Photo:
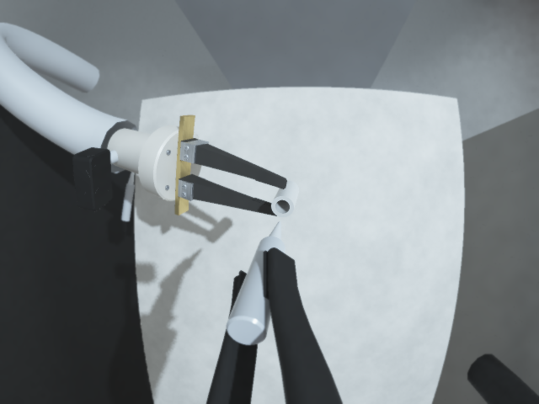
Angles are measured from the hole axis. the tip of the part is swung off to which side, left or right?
left
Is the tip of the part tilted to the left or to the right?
The tip is tilted to the left.
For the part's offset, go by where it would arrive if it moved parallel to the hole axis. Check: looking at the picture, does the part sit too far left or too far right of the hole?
Too far right
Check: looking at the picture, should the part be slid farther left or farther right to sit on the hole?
Farther left
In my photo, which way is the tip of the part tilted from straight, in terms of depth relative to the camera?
Away from the camera
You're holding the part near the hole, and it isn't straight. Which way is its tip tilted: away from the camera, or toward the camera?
away
